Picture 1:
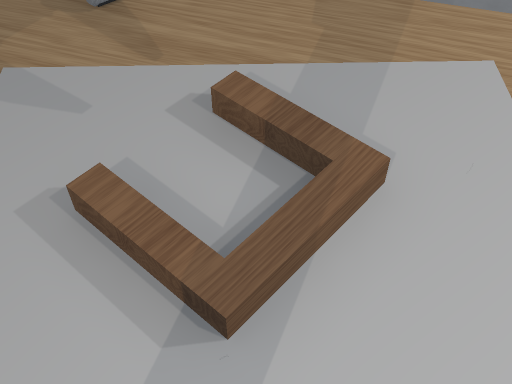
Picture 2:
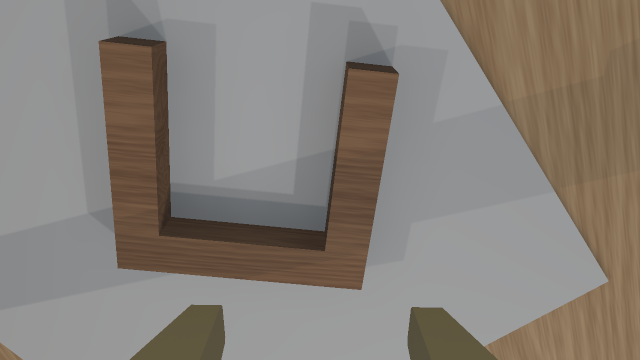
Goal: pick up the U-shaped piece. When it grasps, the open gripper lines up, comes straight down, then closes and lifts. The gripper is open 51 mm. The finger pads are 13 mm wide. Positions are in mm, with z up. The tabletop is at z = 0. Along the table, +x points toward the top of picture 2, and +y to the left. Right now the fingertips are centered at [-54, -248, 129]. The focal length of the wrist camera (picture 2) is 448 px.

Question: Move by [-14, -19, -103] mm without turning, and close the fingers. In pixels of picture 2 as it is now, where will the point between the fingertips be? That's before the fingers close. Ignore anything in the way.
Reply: [356, 202]

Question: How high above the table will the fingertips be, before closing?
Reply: 25 mm

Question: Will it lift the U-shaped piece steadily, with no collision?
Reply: No

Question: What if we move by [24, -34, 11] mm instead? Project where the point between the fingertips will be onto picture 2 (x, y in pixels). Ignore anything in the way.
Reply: [463, 276]

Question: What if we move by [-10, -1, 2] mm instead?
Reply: [320, 357]

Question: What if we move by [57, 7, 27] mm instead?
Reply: [273, 168]

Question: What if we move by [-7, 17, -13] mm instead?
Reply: [261, 312]

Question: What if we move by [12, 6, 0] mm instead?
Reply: [292, 286]

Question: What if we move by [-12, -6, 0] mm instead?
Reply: [337, 356]

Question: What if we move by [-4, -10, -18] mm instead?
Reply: [349, 293]
